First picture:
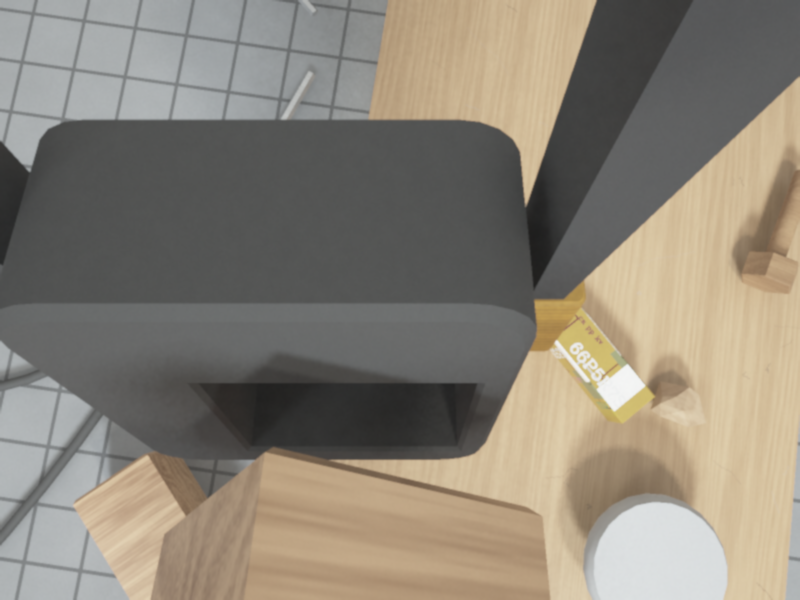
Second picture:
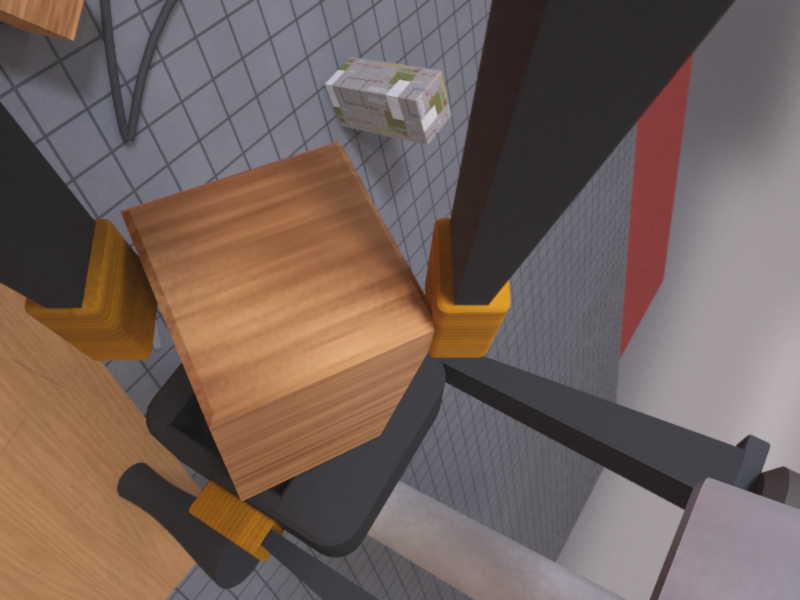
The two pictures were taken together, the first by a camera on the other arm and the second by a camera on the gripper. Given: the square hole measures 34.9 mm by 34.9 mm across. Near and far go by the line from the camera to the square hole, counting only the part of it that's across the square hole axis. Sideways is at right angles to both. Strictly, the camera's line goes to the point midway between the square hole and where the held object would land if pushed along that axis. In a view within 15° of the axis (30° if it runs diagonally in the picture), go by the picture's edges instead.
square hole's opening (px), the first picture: (346, 423)
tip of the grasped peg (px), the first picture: (342, 516)
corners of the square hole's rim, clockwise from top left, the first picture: (194, 384), (479, 384), (457, 450), (251, 450)
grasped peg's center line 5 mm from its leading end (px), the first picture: (339, 557)
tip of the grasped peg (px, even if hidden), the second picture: (283, 402)
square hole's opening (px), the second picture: (264, 401)
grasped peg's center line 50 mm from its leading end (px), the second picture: (282, 324)
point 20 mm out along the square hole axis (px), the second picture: (250, 373)
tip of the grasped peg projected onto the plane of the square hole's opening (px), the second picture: (290, 420)
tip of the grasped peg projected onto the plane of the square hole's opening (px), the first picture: (346, 405)

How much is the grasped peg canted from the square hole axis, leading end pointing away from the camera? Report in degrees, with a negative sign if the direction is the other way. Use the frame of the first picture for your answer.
+8.6

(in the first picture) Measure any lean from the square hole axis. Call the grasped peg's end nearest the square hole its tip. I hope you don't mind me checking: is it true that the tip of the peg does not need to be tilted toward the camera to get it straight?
No

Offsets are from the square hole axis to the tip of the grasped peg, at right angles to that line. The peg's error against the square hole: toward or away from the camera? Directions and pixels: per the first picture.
Toward

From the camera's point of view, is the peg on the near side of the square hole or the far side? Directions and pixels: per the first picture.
The near side.

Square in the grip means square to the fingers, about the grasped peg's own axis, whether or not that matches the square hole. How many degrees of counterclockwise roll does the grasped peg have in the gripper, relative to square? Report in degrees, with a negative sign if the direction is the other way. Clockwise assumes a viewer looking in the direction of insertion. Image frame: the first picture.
+26.2

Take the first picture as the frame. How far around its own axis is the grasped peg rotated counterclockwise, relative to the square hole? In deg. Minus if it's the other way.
-31.5

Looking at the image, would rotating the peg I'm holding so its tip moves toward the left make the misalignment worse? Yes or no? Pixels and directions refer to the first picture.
No

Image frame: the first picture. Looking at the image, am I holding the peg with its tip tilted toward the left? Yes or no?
No

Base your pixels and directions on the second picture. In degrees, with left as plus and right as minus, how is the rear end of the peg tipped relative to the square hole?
-5.6°

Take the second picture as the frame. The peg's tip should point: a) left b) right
b
